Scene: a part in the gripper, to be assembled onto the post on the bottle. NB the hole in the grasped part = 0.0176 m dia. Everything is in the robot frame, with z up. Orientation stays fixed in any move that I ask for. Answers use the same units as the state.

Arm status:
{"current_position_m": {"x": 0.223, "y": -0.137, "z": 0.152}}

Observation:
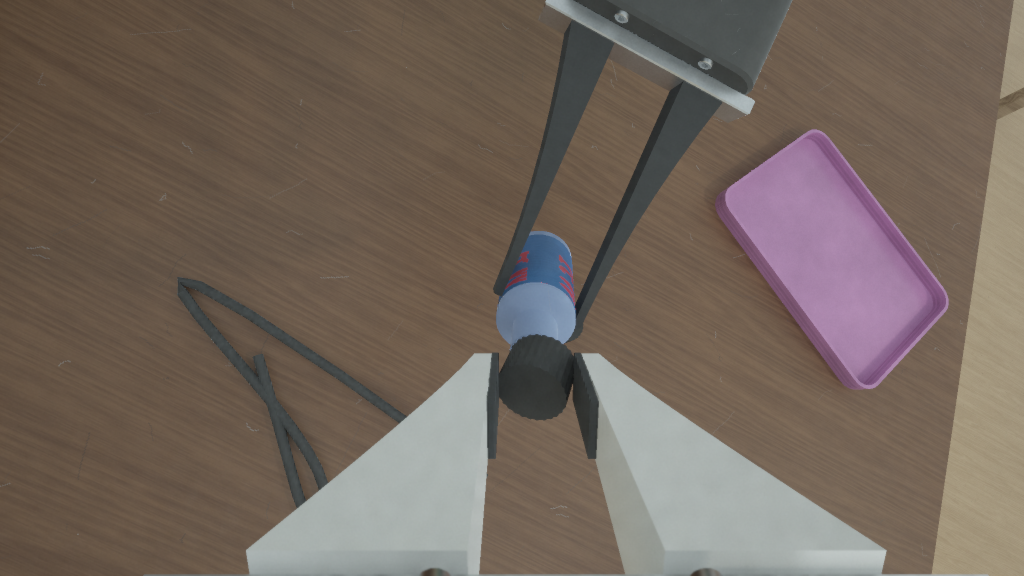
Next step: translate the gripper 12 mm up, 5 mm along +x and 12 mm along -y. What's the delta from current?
{"x": 0.005, "y": -0.012, "z": 0.012}
